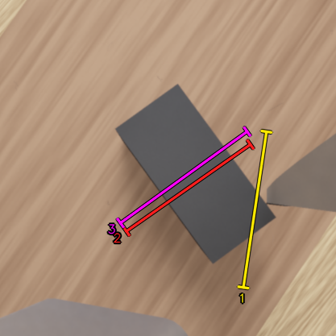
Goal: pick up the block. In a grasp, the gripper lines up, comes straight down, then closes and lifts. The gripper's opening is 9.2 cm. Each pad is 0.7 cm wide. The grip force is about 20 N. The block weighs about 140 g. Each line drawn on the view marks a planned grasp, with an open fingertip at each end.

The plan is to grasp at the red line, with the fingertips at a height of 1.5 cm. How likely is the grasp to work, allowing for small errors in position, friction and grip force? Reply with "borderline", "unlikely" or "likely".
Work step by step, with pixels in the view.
Open fingertips: (126, 231) and (250, 144)
Way in: clear.
The fingers overlap it by 2.8 cm from their tips.
Width at the pads: 4.0 cm
Once gripped, the pads press on it head-on.
Weight: about 140 g
Center of mass: (190, 174), 0.6 cm horizontally from the middle of where it's gripped
The pads can hold that.
Answer: likely
